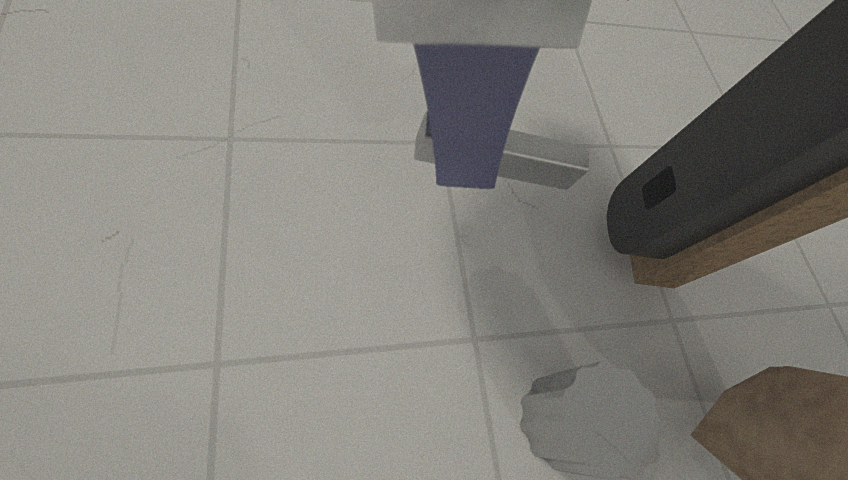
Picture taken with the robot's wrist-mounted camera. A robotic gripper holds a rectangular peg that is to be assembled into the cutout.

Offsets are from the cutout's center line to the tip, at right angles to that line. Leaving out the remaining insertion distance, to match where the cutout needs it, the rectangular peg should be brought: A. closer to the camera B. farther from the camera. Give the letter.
A

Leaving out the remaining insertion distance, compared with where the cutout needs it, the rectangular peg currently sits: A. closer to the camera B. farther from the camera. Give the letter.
B

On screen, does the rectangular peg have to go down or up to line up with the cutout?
Down

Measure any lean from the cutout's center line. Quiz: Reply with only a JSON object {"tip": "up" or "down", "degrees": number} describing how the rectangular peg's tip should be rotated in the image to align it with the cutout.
{"tip": "up", "degrees": 2}

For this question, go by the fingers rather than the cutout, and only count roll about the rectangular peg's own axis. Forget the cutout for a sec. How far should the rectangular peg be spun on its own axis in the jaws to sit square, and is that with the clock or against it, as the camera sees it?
11 degrees against the clock
